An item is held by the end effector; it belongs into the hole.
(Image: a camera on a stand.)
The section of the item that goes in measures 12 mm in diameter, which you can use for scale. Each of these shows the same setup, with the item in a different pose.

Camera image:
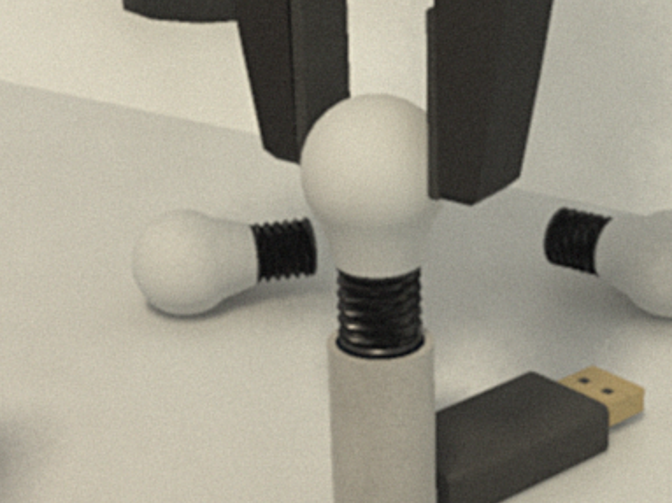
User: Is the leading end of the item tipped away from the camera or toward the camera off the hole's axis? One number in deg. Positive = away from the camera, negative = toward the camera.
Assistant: 0
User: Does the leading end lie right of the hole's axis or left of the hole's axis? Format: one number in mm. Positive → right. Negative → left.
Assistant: 0
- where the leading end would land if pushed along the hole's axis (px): [380, 340]
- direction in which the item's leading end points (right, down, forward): [0.02, 0.89, 0.46]

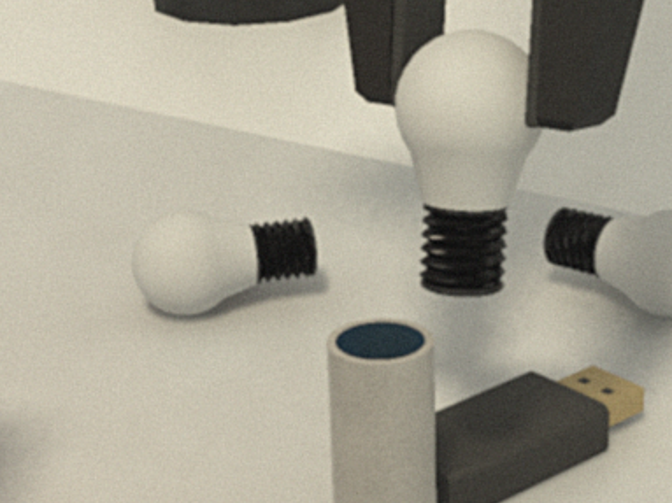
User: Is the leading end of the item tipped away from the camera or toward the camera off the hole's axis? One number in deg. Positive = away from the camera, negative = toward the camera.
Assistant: -9
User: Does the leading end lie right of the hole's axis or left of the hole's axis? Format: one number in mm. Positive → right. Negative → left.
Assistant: 11
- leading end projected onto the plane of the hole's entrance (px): [461, 335]
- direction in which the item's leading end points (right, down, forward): [-0.03, 0.95, 0.31]

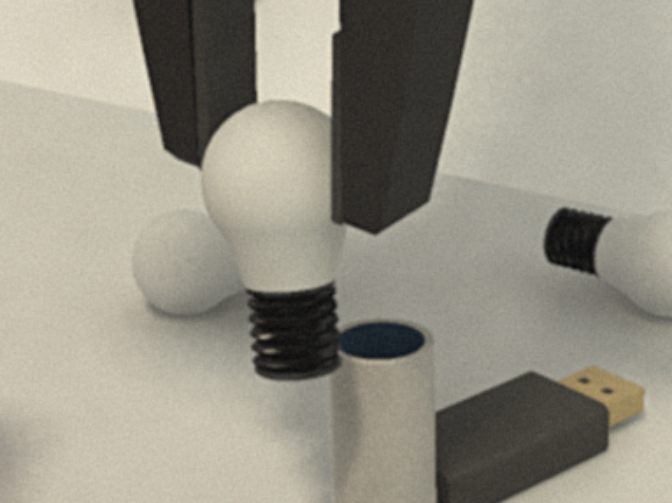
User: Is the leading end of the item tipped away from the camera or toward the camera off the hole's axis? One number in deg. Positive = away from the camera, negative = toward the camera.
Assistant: -9
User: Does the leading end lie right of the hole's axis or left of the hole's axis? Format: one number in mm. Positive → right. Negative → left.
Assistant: -11
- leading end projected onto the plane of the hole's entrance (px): [299, 393]
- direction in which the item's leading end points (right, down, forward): [0.07, 0.95, 0.31]

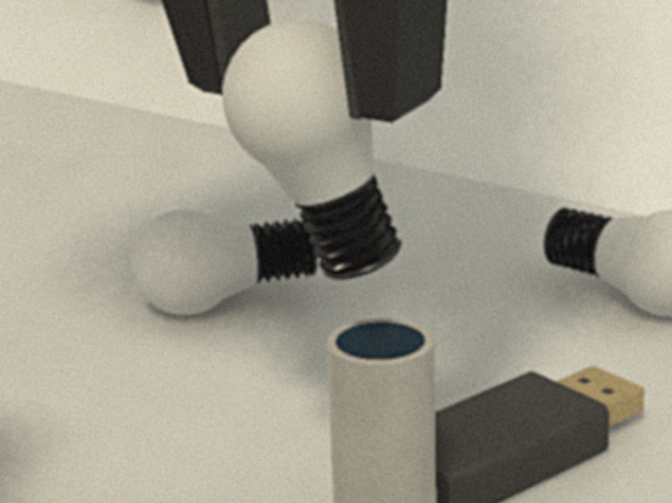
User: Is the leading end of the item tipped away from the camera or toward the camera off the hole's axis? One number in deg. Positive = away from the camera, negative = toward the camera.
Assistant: 0
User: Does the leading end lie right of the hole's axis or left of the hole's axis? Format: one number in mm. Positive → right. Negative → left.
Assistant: -2
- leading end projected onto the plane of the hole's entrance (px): [364, 329]
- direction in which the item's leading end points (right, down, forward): [0.34, 0.84, 0.43]

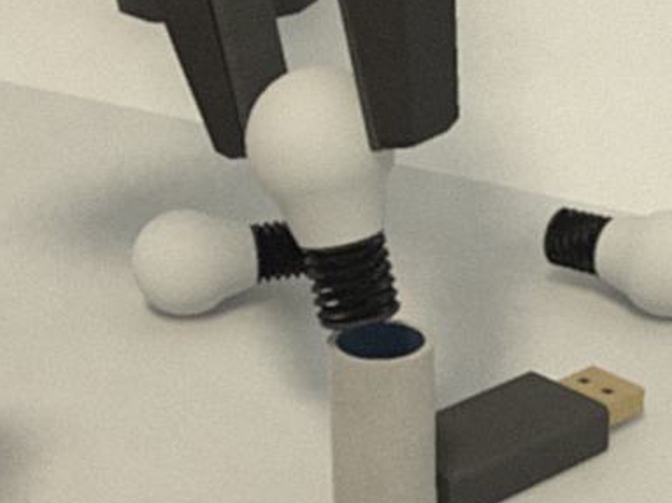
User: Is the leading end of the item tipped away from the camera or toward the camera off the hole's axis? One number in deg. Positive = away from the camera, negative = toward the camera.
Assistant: -9
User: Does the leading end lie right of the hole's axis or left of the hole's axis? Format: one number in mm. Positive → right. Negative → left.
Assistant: -3
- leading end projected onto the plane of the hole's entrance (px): [361, 341]
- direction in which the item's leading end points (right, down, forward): [0.21, 0.93, 0.31]

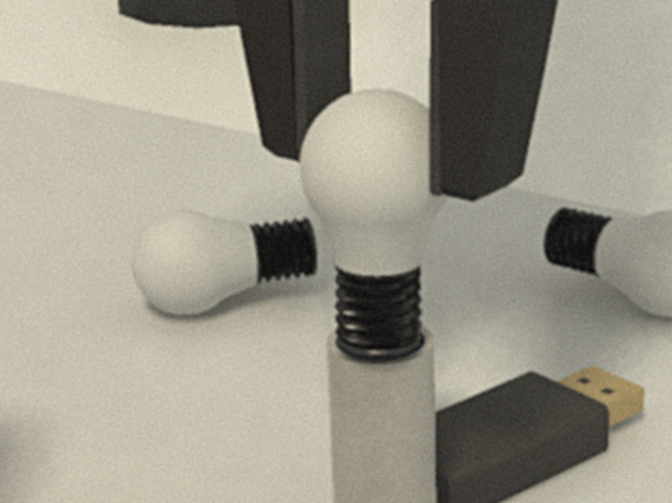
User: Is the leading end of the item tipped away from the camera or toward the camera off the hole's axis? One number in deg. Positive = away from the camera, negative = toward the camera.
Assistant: -2
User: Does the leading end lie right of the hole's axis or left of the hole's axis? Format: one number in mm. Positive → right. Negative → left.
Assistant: 0
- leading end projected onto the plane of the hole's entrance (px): [378, 353]
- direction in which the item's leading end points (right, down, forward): [0.01, 0.90, 0.43]

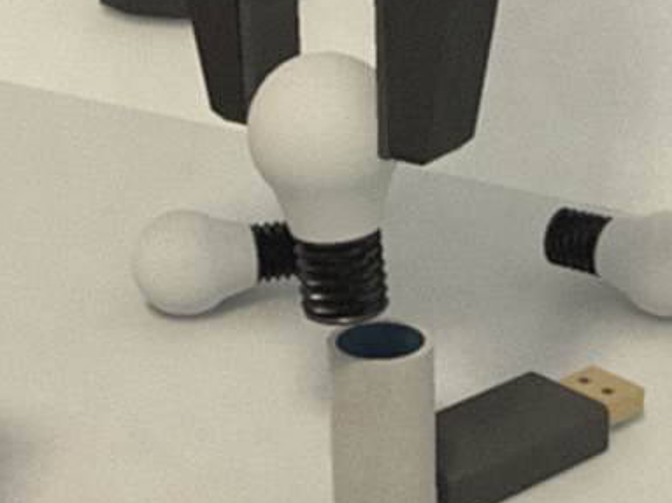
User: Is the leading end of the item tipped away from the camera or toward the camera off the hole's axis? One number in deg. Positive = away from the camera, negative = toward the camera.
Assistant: -1
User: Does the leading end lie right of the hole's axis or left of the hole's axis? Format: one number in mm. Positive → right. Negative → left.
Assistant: -5
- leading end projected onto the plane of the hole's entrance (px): [347, 360]
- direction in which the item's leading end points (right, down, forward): [0.10, 0.89, 0.44]
